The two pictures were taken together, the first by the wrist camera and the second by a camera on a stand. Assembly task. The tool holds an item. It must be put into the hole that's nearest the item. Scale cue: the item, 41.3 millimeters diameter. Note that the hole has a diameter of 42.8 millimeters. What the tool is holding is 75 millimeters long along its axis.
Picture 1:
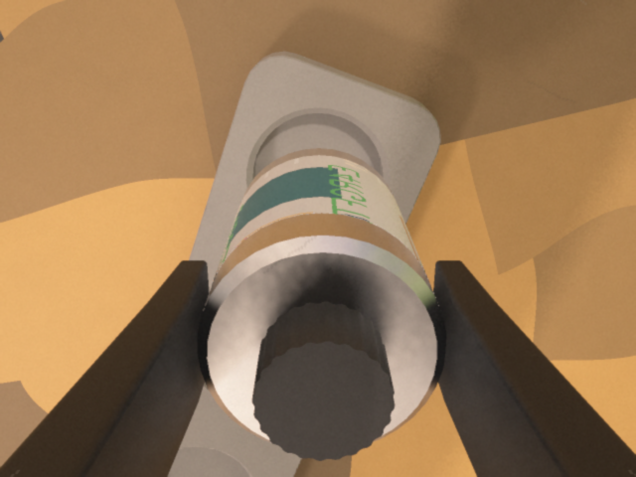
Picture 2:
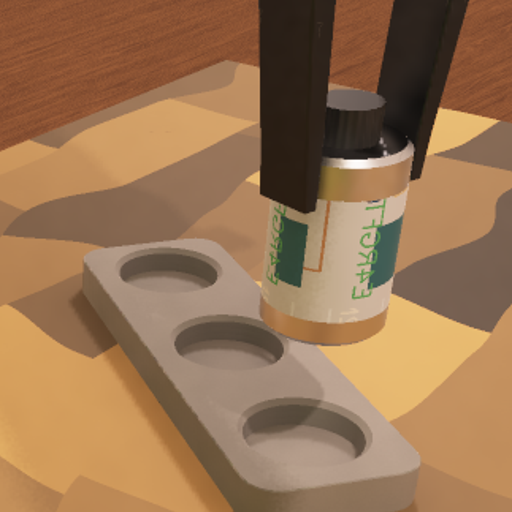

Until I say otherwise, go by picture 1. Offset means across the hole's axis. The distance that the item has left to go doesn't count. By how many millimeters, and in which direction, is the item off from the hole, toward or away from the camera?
0.6 mm toward the camera
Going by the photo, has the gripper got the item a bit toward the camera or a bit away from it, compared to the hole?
A bit toward the camera, 0.6 mm.
